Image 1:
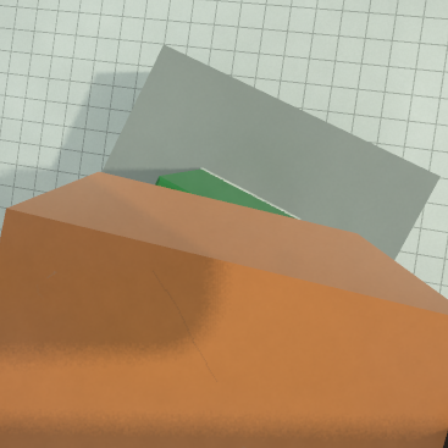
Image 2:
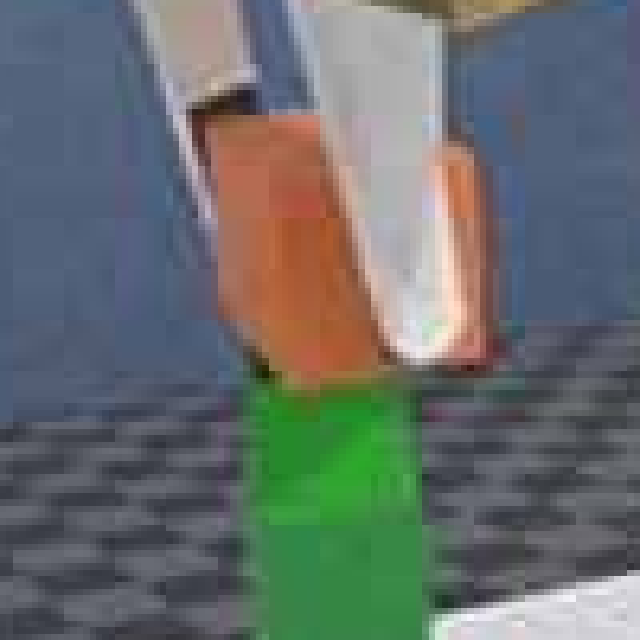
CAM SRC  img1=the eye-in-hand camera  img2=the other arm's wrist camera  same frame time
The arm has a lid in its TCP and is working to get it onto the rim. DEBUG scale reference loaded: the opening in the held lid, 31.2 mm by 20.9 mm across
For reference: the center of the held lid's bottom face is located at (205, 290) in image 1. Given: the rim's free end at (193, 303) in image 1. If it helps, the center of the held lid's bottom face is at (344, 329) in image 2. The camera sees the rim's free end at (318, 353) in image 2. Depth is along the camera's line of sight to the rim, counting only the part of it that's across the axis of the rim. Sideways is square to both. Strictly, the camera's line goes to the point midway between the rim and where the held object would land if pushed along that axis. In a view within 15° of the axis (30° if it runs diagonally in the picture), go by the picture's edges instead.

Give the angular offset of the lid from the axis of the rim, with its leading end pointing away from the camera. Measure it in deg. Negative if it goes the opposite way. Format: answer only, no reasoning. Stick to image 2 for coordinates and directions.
+8.8
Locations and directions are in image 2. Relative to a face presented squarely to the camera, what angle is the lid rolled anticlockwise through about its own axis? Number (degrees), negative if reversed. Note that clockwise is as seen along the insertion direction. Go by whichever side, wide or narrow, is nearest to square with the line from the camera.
+15.9
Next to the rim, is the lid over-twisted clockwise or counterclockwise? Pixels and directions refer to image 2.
counterclockwise
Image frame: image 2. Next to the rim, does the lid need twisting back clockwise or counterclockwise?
clockwise
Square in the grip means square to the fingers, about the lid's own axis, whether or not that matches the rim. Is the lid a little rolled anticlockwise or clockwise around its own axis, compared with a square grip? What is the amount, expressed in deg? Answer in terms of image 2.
13.3 degrees clockwise
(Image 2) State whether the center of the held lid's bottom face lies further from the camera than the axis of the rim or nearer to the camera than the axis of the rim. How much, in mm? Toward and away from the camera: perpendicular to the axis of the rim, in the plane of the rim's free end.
0.6 mm nearer
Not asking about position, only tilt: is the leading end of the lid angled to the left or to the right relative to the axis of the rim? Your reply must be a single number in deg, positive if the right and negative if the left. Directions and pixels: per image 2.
-0.1
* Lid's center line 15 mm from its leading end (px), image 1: (203, 348)
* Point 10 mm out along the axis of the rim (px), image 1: (178, 331)
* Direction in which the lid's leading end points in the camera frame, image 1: [0.03, -0.07, 1.00]
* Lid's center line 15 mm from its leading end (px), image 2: (337, 220)
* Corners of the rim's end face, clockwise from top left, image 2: (243, 337), (383, 326), (402, 372), (245, 384)
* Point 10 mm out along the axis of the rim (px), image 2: (312, 279)
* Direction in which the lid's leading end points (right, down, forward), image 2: [0.08, 0.94, 0.33]
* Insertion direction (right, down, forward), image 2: [0.08, 0.98, 0.19]
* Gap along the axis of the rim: 3.2 mm
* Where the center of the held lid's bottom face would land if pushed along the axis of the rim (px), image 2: (346, 352)
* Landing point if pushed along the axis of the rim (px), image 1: (209, 284)
